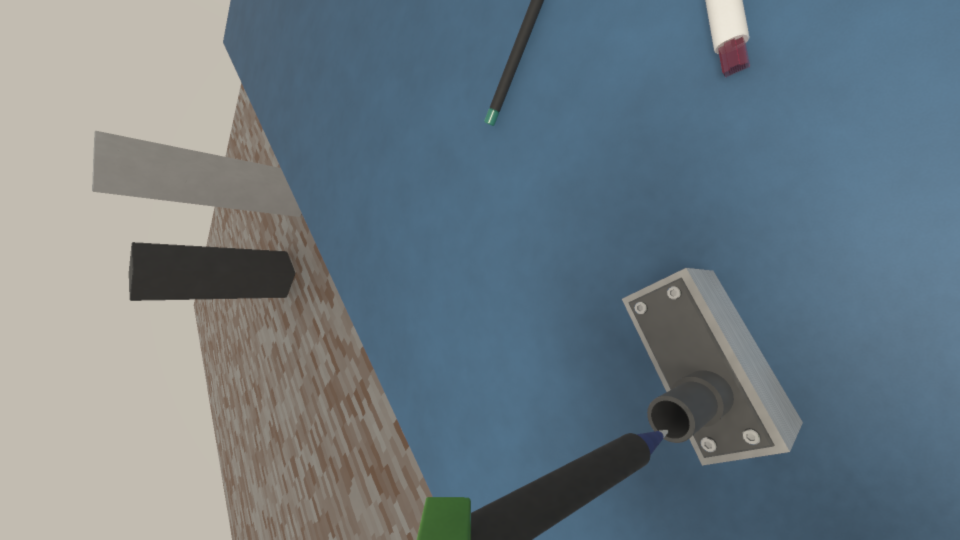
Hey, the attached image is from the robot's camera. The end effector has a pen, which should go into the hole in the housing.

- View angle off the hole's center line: 25°
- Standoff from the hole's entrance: 7 mm
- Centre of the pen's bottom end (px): [666, 431]
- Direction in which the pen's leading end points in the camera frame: [0.76, 0.02, 0.65]
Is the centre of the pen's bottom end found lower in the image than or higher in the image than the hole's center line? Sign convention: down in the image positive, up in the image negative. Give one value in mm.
+2
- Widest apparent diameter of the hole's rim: 43 px
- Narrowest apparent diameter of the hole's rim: 33 px
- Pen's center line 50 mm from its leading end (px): [584, 479]
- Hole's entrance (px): [669, 419]
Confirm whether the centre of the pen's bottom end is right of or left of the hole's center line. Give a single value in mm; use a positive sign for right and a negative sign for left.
+1
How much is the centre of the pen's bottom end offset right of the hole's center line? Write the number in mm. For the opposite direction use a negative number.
+1
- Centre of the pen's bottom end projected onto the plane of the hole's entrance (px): [674, 425]
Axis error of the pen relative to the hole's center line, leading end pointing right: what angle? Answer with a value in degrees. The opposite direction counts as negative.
+4
